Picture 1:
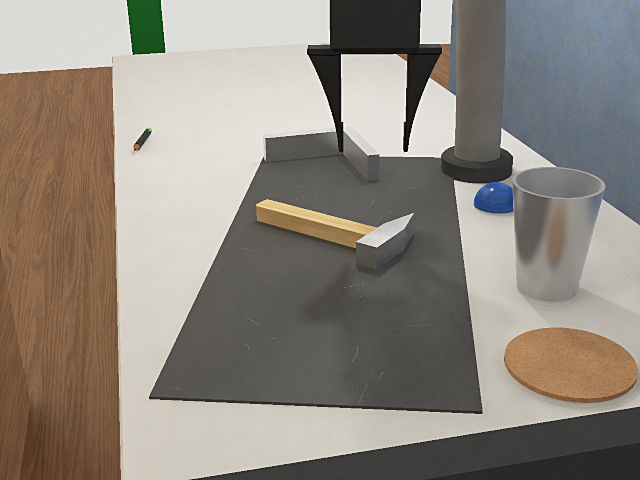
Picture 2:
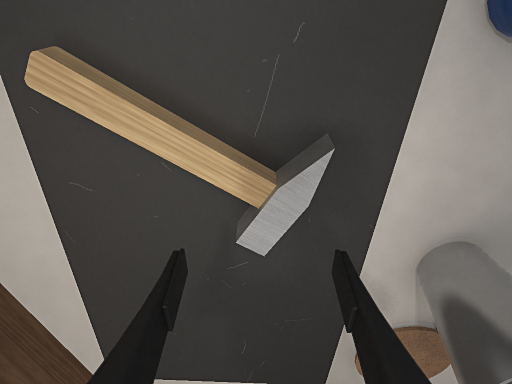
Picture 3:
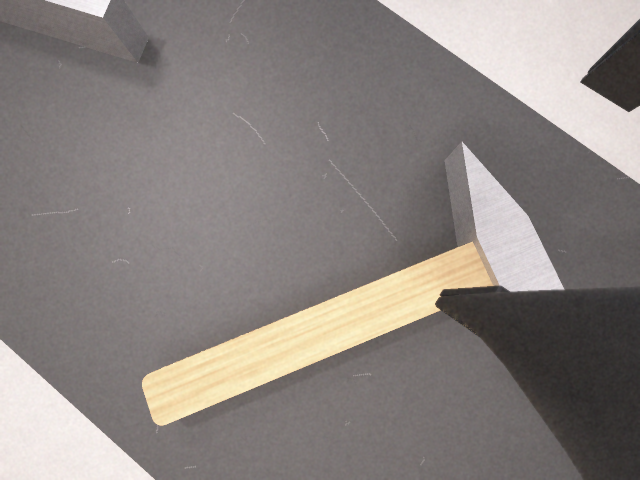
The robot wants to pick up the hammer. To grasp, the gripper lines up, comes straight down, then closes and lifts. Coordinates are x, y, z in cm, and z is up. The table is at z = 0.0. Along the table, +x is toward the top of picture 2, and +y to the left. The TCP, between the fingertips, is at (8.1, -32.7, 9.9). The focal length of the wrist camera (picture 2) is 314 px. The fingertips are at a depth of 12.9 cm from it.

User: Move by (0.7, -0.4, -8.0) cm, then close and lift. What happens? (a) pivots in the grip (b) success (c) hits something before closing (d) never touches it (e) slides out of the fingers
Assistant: c

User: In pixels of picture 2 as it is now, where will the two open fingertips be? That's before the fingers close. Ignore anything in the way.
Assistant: (217, 158) and (315, 158)

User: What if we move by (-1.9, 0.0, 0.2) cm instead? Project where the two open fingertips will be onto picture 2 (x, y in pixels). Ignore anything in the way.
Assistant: (190, 296) and (328, 297)

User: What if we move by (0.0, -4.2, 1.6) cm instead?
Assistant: (291, 292) and (456, 293)

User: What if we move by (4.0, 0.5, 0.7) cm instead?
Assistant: (152, 185) and (338, 185)

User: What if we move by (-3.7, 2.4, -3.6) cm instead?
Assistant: (164, 262) and (269, 263)
